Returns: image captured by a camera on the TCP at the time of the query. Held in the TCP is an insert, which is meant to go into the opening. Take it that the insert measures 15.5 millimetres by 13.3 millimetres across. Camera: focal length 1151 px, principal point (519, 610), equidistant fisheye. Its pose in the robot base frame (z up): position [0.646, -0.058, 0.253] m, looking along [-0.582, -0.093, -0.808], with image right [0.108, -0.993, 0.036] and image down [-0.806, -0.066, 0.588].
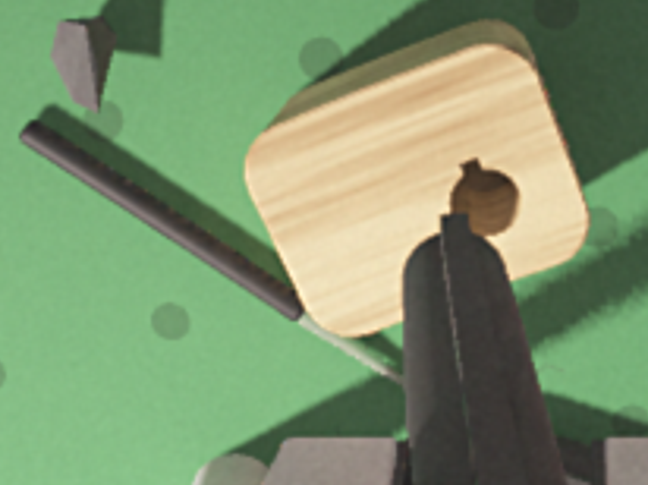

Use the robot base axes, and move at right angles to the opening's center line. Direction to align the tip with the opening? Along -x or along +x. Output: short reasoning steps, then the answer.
Move right ≈ 4.5 mm, along [0.11, -0.99, 0.00]
Move down in the image ≈ 11.7 mm, along [-0.99, -0.11, 0.00]
x: 4.5 × 0.11 + 11.7 × -0.99 = -11.1 mm
Answer: -x

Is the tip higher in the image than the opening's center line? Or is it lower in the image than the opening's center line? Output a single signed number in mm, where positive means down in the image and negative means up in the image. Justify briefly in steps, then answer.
Tip at (454, 279), opening at (485, 202)
Gap along the axis ≈ 76.6 mm
Pushed straight in, it lands at (460, 143)
Its miss has a component of 59.5 px up in the image
Scale that way ≈ 5.07 px/mm
Offset = 59.5 / 5.07 = 11.7 mm
Answer: -11.7

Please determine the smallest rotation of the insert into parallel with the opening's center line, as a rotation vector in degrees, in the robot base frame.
[-4, 0, 0]

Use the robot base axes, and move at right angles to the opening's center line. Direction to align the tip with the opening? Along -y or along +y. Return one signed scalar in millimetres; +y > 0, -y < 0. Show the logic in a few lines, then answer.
Move right ≈ 4.5 mm, along [0.11, -0.99, 0.00]
Move down in the image ≈ 11.7 mm, along [-0.99, -0.11, 0.00]
y: 4.5 × -0.99 + 11.7 × -0.11 = -5.7 mm
Answer: -5.7

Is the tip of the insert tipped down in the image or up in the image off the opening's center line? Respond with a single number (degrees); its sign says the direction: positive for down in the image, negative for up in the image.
0

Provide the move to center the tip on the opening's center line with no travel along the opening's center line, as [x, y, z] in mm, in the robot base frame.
[-11.2, -5.7, 0.0]

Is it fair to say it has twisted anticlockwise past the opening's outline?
No

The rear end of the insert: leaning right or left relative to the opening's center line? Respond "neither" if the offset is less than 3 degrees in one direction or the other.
Right

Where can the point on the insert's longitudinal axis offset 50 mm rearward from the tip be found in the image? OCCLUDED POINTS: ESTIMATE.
(485, 475)

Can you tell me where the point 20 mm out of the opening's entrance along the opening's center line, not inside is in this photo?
(486, 233)

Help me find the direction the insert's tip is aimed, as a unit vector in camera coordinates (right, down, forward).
[-0.10, -0.59, 0.80]

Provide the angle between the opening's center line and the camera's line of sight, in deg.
16 degrees

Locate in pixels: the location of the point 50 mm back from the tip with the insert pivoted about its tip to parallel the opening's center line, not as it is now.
(447, 473)
